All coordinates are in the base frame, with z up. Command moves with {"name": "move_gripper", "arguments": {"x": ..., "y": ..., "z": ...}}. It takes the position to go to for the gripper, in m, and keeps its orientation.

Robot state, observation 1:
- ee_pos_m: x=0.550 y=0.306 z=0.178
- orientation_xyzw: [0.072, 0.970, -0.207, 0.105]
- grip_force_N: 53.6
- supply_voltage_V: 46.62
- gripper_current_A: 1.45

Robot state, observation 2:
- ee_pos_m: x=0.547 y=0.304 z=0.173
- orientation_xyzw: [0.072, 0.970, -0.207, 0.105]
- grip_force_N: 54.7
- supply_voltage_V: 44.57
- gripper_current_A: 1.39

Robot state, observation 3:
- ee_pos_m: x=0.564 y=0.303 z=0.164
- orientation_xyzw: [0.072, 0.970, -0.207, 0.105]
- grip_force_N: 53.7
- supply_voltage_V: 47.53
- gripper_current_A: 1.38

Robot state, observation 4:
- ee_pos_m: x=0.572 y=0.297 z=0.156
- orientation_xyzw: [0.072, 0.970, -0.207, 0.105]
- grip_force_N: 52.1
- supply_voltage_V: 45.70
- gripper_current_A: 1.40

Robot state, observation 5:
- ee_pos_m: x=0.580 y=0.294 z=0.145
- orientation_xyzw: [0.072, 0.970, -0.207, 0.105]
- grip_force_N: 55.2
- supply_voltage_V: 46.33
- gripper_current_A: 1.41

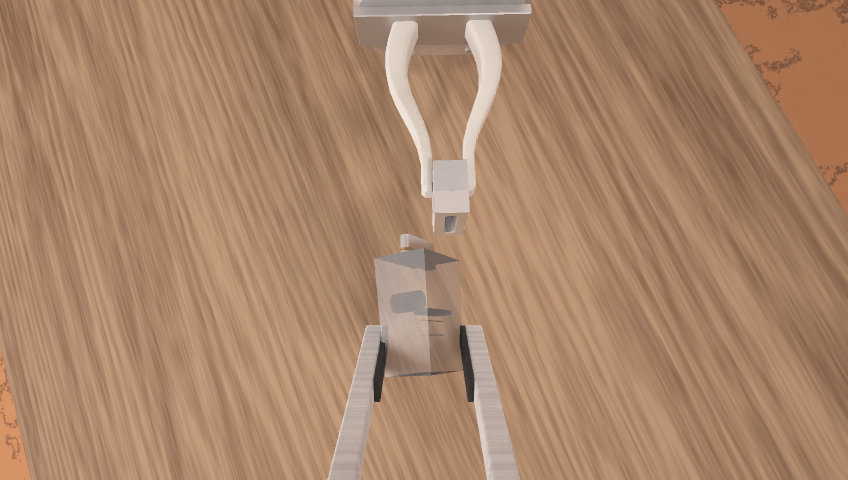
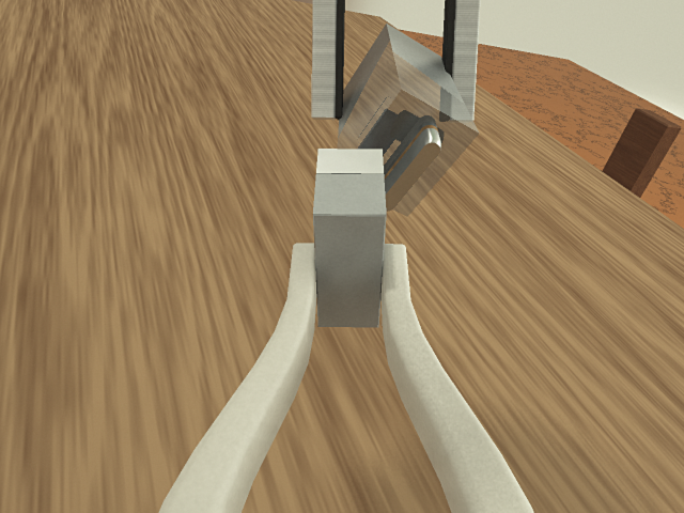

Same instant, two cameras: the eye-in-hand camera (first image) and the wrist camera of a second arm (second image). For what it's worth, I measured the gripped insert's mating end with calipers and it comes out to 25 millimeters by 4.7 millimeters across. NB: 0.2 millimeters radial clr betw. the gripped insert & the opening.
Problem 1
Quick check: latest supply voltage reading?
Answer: 46.33 V
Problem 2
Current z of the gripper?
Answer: 0.145
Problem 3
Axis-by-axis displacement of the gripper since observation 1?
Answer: x=0.030 y=-0.012 z=-0.033
